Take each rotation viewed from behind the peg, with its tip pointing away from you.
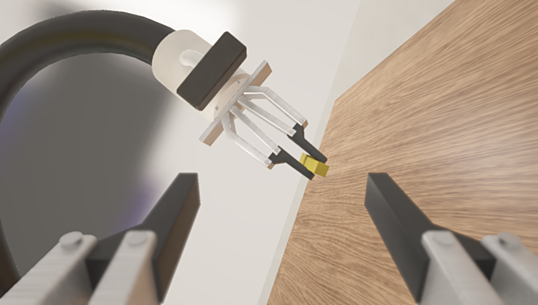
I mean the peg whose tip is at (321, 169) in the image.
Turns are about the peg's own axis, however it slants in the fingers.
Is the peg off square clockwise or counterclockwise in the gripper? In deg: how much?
Clockwise, 18°
